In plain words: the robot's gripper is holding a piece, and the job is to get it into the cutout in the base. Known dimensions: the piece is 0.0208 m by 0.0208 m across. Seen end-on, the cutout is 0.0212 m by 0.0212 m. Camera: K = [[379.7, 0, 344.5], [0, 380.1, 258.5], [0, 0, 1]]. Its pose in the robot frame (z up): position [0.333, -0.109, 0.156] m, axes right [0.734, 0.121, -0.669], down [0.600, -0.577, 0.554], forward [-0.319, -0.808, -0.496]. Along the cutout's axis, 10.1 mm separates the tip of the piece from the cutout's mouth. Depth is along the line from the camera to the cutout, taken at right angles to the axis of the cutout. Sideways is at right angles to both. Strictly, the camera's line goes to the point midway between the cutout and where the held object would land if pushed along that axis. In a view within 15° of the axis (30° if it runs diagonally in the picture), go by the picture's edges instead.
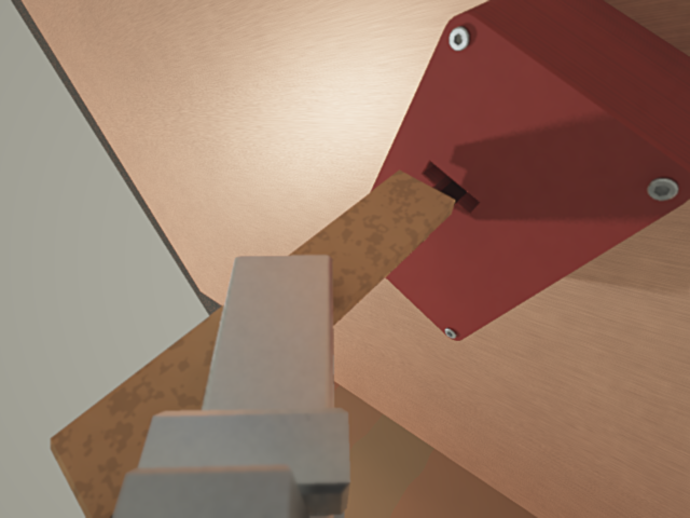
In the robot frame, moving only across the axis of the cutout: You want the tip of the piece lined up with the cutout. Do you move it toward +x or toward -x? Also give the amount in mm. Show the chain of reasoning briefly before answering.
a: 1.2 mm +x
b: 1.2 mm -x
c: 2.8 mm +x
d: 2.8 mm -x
Move toward the bottom of the picture ≈ 2.2 mm, along [0.95, -0.32, 0.00]
Move further from the camera ≈ 2.8 mm, along [-0.32, -0.95, 0.00]
x: 2.2 × 0.95 + 2.8 × -0.32 = 1.2 mm
Answer: a
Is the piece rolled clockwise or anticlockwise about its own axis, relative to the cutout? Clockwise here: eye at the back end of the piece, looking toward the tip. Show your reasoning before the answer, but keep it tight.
Across its tip, its midline runs from (401, 194) to (447, 220)
Matched to the cutout, that would run from (403, 188) to (444, 225)
So it's rolled about 17° anticlockwise
Answer: Anticlockwise
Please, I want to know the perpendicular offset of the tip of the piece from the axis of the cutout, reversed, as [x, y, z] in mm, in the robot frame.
[1.2, -3.4, 0.0]
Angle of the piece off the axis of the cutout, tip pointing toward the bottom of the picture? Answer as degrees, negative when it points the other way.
0
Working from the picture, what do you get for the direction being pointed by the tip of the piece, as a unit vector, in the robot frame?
[0.02, 0.06, -1.00]
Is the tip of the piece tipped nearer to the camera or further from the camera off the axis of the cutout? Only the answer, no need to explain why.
Nearer
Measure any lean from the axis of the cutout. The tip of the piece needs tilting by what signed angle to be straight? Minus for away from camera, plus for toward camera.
-4°
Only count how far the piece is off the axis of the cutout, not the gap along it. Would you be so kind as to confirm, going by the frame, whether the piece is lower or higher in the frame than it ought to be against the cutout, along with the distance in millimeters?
Higher, 2.2 mm
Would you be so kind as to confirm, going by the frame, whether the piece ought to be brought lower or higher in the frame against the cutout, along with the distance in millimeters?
Lower, 2.2 mm
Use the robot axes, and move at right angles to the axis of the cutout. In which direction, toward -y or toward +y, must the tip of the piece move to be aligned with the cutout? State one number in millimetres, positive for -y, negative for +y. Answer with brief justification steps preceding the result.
Move toward the bottom of the picture ≈ 2.2 mm, along [0.95, -0.32, 0.00]
Move further from the camera ≈ 2.8 mm, along [-0.32, -0.95, 0.00]
y: 2.2 × -0.32 + 2.8 × -0.95 = -3.4 mm
Answer: 3.4
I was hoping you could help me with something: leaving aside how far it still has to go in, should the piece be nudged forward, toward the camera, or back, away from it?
back
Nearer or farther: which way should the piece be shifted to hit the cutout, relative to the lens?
Farther
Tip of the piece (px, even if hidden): (423, 207)
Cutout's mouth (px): (439, 201)
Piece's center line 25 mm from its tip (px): (374, 250)
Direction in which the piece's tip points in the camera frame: [0.69, -0.58, 0.44]
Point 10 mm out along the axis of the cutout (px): (423, 215)
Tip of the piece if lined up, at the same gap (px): (423, 215)
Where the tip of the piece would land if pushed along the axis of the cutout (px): (440, 192)
